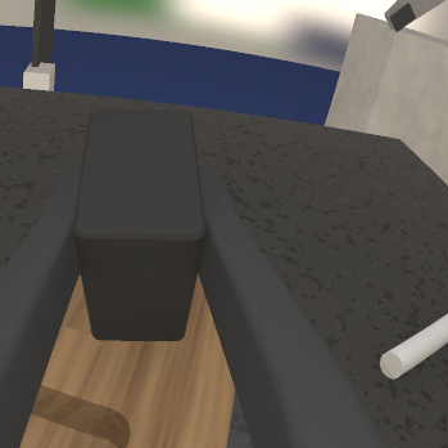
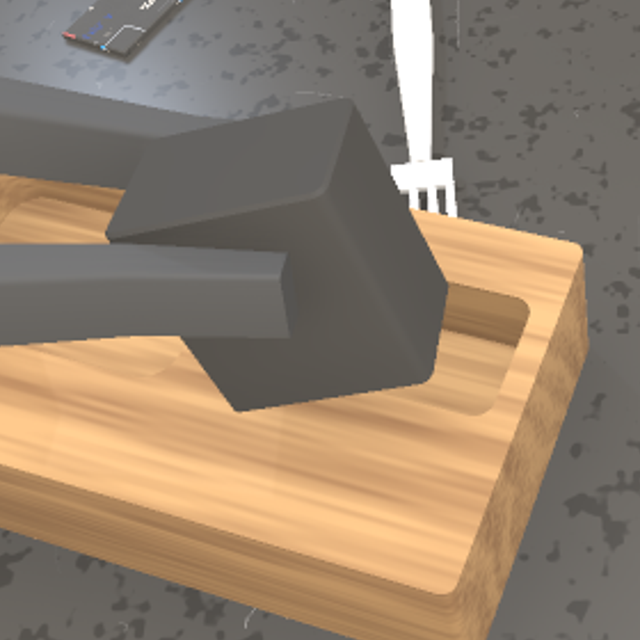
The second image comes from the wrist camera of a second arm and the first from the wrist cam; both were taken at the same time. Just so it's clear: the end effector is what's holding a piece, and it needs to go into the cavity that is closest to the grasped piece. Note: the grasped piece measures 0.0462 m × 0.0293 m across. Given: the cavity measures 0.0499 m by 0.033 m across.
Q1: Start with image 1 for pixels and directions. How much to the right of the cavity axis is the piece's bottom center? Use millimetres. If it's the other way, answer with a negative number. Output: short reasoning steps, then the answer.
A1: Bottom at (139, 280), cavity at (99, 283)
Gap along the axis ≈ 13.9 mm
Pushed straight in, it lands at (133, 307)
Its miss has a component of 37.3 px to the right
Scale that way ≈ 2.72 px/mm
Offset = 37.3 / 2.72 = 13.7 mm
Answer: 13.7

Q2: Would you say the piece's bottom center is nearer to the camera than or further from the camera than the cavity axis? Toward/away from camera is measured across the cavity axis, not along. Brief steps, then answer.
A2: Image 1: bottom at (139, 280), cavity at (99, 283)
Image 2: bottom at (343, 347), cavity at (411, 334)
Let g be the gap along the axis, d the offset away from image 1's camera, and s the offset to the right in image 1
s ≈ 13.7 mm
In image 1 it looks 2.4 mm out along the axis: 0.72 g + 0.69 d - 0.04 s = 2.4
In image 2 it looks -14.7 mm across the axis (right is positive): 0.93 d - 0.38 s = -14.7
Solving: g = 13.9 mm, d = -10.2 mm
Answer: Nearer

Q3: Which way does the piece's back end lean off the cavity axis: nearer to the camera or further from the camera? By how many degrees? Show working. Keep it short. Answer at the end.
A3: If it were straight, the piece would be seen about 47° from end-on
It's seen about 32° from end-on
Its back end leans 47 - 32 = 15° nearer to the camera, so its bottom points further from the camera
Answer: 15° nearer

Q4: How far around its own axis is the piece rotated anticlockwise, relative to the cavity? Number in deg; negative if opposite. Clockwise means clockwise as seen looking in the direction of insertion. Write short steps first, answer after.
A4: Across its bottom, its midline runs from (98, 279) to (179, 280)
Matched to the cavity, that would run from (100, 270) to (178, 289)
So it's rolled about 15° anticlockwise
Answer: 15

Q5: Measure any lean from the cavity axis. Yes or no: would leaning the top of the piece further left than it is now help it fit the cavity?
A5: no

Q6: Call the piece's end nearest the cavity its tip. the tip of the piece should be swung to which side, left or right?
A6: left

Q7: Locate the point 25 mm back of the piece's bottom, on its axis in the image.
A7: (139, 235)

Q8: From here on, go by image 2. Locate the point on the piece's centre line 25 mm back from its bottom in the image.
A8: (294, 268)

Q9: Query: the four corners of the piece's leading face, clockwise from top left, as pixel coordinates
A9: (267, 315), (447, 283), (429, 382), (235, 412)

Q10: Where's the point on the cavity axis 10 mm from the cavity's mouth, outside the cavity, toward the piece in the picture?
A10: (404, 308)

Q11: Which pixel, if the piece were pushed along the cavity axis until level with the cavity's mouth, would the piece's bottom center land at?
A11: (354, 381)

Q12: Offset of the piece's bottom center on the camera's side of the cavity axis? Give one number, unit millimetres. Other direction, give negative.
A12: 8.1

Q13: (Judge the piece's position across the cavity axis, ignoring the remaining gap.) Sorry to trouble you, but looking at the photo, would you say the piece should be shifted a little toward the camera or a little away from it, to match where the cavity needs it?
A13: away
